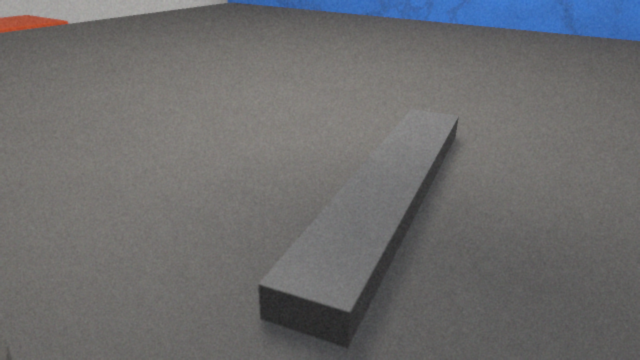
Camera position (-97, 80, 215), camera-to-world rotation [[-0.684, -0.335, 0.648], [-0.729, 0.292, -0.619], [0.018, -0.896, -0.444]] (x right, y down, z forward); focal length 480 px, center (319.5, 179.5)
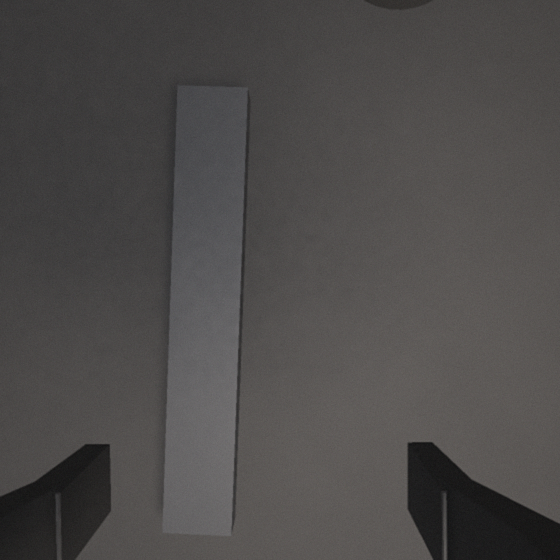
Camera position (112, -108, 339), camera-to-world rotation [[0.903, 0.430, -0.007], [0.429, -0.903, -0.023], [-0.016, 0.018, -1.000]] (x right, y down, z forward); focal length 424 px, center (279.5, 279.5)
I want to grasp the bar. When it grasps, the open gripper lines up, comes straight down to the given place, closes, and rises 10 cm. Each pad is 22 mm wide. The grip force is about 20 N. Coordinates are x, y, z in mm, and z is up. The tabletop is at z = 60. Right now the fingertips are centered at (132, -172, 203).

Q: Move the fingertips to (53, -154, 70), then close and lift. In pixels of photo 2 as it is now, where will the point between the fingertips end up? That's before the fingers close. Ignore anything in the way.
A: (173, 297)

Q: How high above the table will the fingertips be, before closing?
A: 10 mm

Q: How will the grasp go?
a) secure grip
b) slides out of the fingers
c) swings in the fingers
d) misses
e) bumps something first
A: a

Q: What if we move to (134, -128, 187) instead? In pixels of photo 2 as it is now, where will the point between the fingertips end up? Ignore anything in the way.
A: (318, 346)

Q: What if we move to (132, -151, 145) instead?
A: (286, 374)

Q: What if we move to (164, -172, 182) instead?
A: (339, 485)

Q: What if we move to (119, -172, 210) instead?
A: (219, 468)

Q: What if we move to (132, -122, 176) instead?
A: (318, 327)

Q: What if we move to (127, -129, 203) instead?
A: (301, 351)

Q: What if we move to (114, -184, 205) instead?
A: (190, 489)

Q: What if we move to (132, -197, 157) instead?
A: (240, 476)
